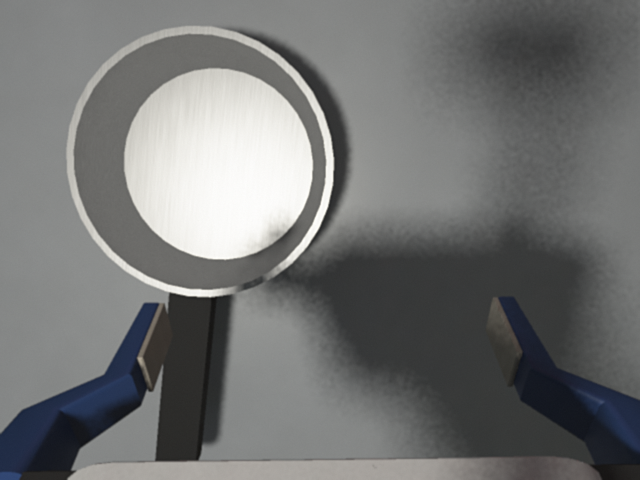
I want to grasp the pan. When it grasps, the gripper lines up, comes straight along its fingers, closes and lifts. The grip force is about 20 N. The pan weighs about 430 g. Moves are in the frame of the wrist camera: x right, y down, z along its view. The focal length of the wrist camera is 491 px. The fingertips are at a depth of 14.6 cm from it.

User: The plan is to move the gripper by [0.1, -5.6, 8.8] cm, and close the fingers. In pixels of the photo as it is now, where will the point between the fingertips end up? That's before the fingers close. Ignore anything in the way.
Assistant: [327, 169]

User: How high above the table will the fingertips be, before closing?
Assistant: 5.0 cm

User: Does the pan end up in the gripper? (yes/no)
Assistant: no
